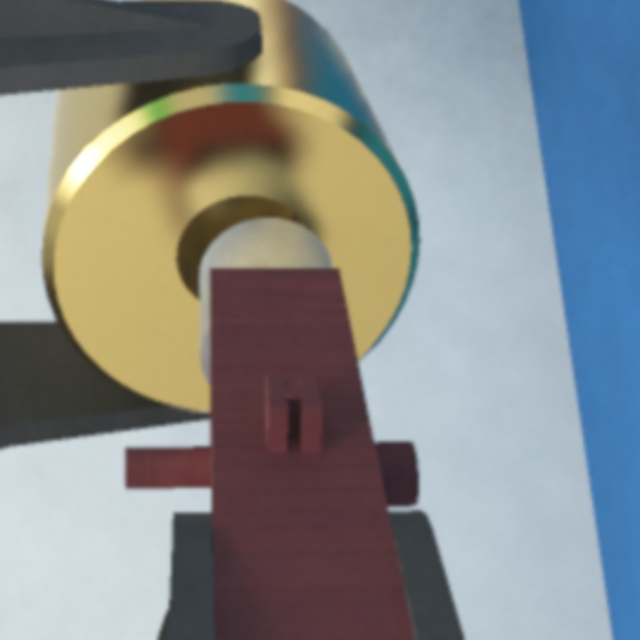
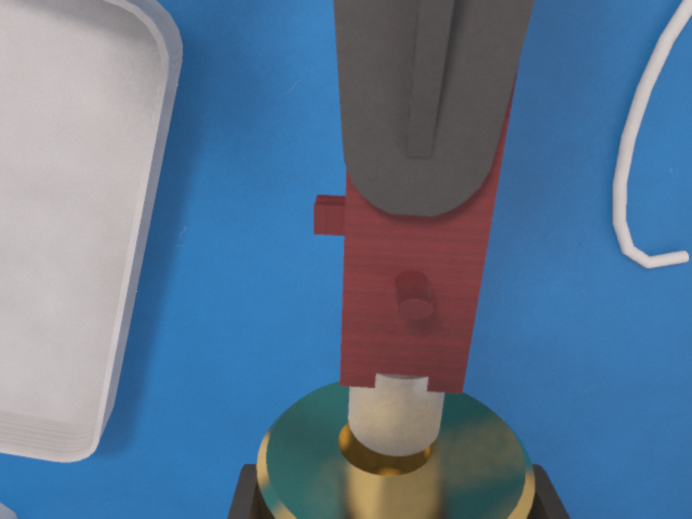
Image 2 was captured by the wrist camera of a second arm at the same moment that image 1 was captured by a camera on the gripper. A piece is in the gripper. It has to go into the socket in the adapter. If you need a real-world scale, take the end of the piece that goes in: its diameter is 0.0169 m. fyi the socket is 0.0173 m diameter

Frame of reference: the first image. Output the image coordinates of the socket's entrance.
(243,255)

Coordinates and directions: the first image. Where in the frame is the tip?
(266,271)

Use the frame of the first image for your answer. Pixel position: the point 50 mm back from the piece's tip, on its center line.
(296,596)

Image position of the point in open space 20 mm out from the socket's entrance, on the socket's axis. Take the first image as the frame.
(263,349)

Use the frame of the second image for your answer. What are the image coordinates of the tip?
(393,423)

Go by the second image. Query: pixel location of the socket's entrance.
(385,441)

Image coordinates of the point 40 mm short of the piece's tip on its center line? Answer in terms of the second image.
(412,223)

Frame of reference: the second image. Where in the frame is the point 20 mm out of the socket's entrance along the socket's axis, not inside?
(388,345)

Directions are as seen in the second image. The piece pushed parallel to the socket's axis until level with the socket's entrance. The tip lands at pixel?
(393,431)

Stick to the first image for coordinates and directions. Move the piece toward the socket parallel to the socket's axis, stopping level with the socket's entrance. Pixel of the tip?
(264,263)

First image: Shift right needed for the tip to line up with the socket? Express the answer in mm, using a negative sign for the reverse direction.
-2.3

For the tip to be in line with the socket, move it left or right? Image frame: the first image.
left

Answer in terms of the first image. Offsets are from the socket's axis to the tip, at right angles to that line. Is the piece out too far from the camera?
Yes

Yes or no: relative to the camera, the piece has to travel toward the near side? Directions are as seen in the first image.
Yes

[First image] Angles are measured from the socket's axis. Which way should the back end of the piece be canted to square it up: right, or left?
It should be canted right.

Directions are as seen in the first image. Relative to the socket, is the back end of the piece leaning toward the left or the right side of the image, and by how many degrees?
Toward the left side, 5 degrees

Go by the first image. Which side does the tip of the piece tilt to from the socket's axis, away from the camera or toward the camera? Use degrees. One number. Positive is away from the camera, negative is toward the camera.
-1

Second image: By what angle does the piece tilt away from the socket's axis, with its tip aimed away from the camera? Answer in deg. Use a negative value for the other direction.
4

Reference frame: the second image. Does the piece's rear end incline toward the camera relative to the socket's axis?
yes

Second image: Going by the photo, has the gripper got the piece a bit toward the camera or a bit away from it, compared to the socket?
A bit away from the camera, 2.7 mm.

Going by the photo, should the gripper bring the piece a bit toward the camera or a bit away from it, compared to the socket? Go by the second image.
A bit toward the camera, 2.7 mm.
